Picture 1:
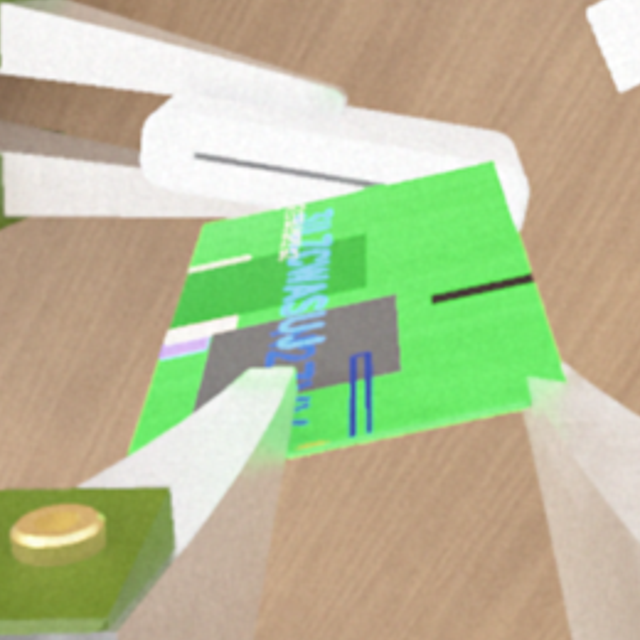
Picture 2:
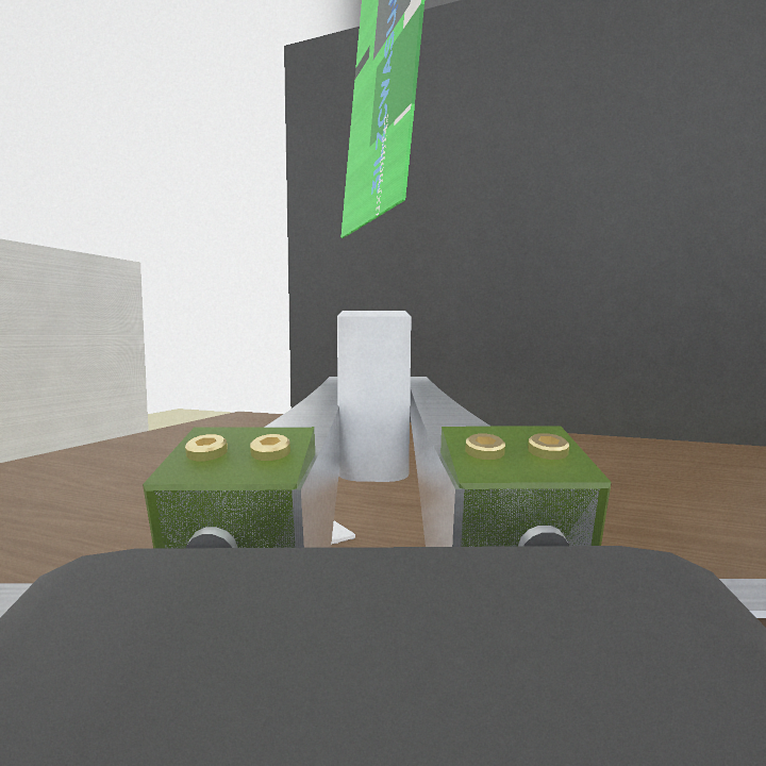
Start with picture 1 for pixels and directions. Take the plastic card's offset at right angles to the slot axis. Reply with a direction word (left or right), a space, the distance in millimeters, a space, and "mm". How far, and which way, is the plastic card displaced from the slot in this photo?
right 5.7 mm
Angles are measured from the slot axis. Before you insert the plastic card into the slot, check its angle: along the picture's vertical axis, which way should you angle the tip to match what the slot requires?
Down
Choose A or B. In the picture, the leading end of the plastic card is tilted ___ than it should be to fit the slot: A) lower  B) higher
B
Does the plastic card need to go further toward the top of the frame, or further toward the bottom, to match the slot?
Further toward the bottom
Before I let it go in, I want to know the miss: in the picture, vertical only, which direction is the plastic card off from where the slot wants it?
Up
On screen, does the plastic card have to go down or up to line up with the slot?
Down
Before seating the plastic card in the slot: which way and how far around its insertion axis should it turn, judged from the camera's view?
clockwise 22°
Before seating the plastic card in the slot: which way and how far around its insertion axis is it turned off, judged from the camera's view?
counterclockwise 22°
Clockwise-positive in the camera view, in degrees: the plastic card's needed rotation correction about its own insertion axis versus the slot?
22°
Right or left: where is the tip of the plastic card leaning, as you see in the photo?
left
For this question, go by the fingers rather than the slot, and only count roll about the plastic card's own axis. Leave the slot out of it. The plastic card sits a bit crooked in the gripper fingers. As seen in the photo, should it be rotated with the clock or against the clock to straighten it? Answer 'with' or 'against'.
with
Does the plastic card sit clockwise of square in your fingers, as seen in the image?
No
